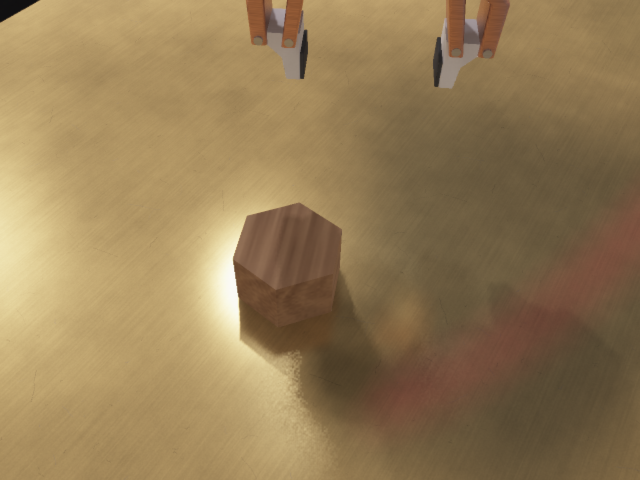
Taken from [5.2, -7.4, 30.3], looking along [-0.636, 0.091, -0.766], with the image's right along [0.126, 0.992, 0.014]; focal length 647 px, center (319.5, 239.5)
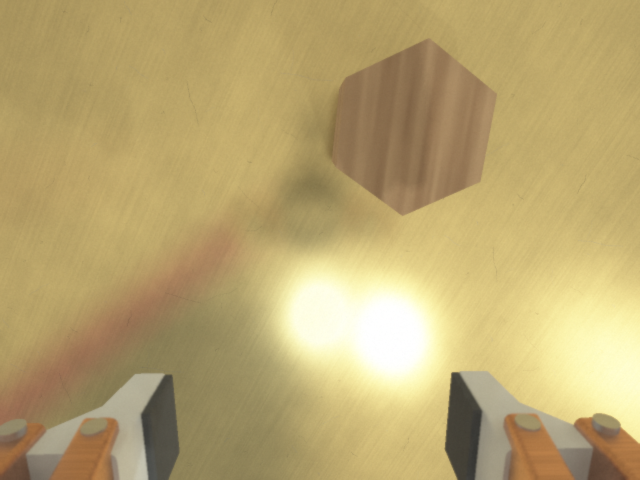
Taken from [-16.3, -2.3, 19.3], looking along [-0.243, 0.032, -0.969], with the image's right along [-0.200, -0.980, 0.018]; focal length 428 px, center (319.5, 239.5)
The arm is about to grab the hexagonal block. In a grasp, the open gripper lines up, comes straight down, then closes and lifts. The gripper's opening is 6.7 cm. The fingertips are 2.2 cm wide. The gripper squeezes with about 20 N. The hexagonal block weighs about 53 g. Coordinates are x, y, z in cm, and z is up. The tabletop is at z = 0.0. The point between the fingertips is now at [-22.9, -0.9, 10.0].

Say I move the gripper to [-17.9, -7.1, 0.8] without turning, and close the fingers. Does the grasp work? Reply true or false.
false

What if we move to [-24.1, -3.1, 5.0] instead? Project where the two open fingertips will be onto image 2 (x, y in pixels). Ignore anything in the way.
[286, 342] and [468, 340]

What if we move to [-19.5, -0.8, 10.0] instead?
[128, 289] and [422, 287]

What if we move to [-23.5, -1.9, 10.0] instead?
[219, 428] and [486, 425]
